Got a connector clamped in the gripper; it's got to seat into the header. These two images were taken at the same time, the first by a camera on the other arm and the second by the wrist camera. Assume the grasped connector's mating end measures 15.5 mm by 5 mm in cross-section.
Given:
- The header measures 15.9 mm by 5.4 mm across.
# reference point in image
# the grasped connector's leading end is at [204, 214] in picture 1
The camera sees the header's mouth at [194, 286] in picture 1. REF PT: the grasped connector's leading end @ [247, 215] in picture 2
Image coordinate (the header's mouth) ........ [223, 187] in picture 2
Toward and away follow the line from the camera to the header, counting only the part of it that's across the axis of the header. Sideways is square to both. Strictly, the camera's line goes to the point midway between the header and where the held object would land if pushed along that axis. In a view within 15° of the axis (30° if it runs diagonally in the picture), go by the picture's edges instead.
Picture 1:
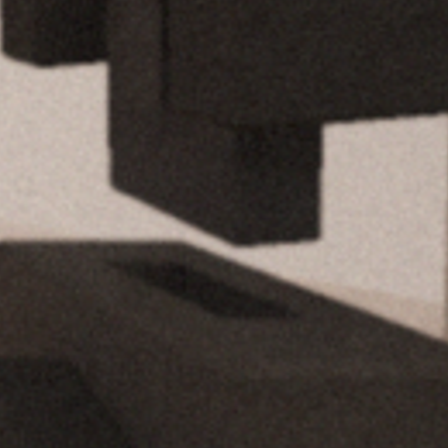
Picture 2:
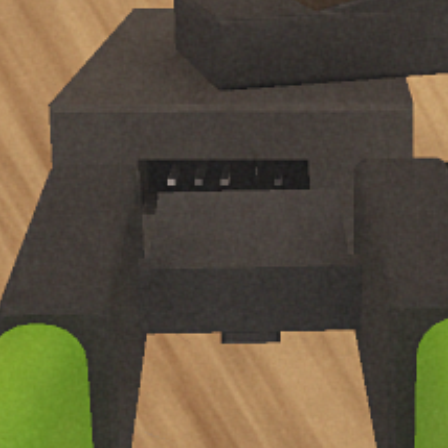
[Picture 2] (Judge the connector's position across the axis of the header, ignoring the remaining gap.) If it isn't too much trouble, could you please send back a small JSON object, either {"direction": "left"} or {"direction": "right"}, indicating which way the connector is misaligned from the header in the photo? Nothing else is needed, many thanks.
{"direction": "right"}

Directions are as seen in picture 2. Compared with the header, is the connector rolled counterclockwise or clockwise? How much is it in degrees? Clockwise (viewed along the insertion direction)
0°

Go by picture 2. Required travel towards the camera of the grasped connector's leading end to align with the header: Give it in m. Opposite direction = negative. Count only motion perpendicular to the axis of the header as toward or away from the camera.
0.000

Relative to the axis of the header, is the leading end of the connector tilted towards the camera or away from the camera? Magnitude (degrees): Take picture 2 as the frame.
4° towards

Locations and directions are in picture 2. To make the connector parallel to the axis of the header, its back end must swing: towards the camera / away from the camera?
Towards
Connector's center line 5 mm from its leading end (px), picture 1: [204, 136]
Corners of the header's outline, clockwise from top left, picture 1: [98, 260], [172, 260], [310, 318], [220, 318]
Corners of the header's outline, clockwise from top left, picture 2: [137, 159], [309, 159], [309, 214], [139, 214]
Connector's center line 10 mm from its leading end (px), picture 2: [248, 265]
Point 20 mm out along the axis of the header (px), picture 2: [203, 265]
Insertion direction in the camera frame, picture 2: [0.09, -0.22, 0.97]
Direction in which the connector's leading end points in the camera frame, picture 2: [0.02, -0.30, 0.95]
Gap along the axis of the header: 0.005 m
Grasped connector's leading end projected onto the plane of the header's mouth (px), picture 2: [250, 196]
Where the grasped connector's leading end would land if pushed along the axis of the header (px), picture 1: [200, 296]
